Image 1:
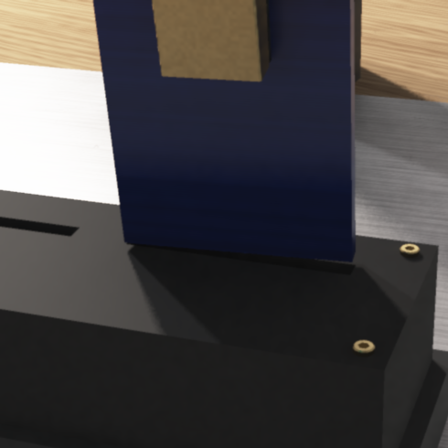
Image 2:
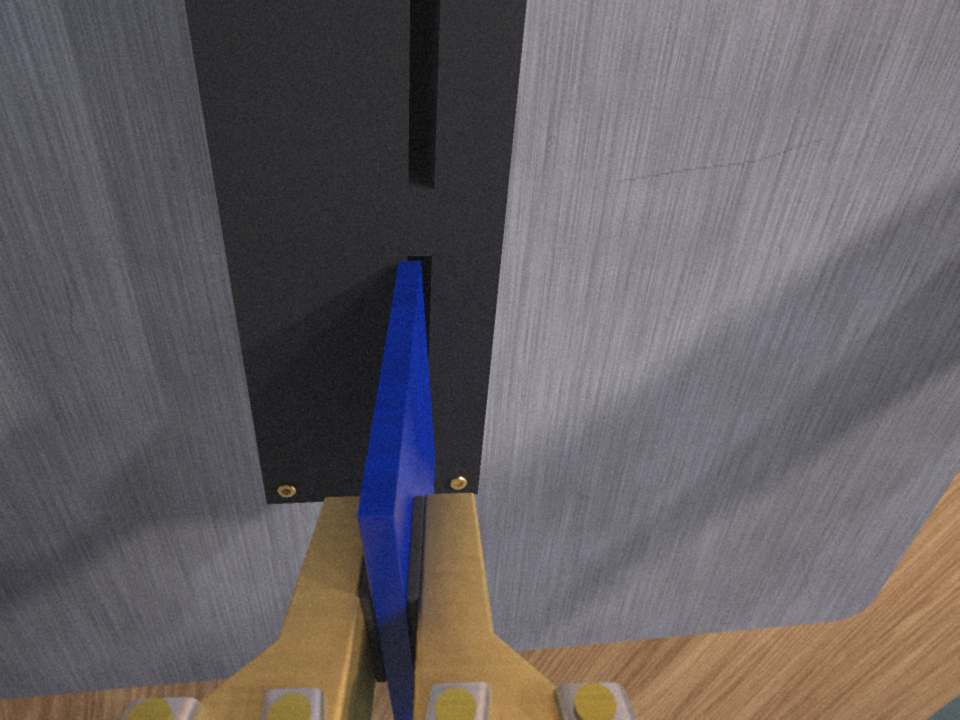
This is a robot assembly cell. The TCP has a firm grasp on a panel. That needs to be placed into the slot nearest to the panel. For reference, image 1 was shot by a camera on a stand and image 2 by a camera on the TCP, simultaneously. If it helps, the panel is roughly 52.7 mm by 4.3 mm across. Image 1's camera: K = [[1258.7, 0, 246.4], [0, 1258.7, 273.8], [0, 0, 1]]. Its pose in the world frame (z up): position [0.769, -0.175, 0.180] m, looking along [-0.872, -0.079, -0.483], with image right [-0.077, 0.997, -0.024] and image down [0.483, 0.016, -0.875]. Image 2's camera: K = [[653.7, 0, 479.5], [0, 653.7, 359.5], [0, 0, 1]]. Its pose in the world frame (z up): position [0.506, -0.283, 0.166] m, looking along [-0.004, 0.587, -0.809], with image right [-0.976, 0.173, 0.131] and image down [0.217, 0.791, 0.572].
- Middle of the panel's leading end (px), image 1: x=238, y=247
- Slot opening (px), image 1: x=238, y=254
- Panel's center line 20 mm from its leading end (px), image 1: x=232, y=170
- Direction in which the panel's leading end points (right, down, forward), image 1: [0.05, 0.82, 0.57]
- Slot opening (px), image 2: x=417, y=364
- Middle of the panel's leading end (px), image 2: x=419, y=368
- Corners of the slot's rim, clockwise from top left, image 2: x=407, y=256, x=432, y=256, x=425, y=452, x=405, y=453
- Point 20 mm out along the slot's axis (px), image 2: x=422, y=423
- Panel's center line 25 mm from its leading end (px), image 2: x=412, y=445
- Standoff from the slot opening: 2 mm
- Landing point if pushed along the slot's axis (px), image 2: x=418, y=364
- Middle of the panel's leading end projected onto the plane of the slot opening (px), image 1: x=238, y=253
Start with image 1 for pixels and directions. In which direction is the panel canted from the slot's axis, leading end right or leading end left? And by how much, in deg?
Right, 2°
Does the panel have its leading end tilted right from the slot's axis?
Yes
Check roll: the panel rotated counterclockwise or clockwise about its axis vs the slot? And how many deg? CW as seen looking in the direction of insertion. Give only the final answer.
Counterclockwise, 5°
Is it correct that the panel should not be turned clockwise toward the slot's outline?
No
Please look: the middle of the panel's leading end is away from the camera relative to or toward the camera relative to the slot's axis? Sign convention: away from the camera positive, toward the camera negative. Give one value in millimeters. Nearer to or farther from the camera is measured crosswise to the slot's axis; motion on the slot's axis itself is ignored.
0
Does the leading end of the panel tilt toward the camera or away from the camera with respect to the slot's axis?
Away
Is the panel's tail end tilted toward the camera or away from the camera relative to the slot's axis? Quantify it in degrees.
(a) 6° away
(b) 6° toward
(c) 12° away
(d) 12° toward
b
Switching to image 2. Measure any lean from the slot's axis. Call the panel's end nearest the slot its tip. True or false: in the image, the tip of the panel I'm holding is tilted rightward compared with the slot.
True
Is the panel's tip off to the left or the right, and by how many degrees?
The right, 6°
